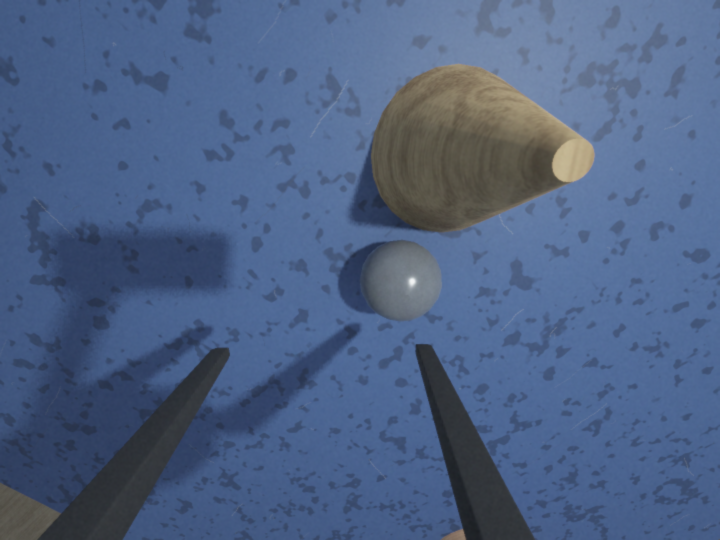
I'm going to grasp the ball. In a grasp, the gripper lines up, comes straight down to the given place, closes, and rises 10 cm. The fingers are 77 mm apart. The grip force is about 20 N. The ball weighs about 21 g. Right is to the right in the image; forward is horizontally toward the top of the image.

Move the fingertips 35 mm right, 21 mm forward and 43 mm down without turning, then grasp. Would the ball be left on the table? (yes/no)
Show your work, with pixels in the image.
Open fingertips: [322, 267] and [470, 265]
Their height above the table: 14 mm
Way in: clear.
The fingers overlap it by 27 mm from their tips.
Width at the pads: 39 mm
Once gripped, the pads press on it about 10° from head-on.
Weight: about 21 g
Center of mass: [400, 280], 5 mm horizontally from the middle of where it's gripped
The pads can hold that.
Answer: no
